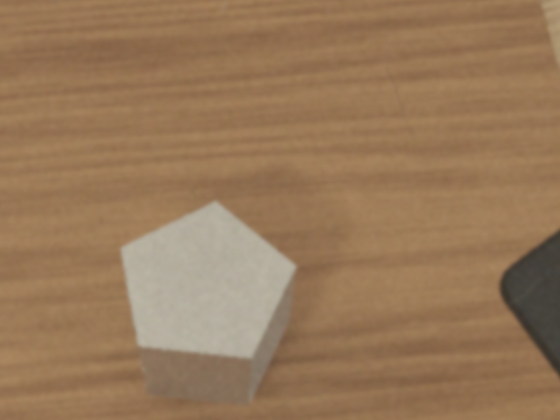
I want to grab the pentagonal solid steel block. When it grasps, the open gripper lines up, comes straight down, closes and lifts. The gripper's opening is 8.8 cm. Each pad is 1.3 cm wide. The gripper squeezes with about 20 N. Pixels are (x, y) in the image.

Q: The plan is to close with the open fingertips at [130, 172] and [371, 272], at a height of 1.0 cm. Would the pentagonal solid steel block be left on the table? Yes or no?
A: Yes
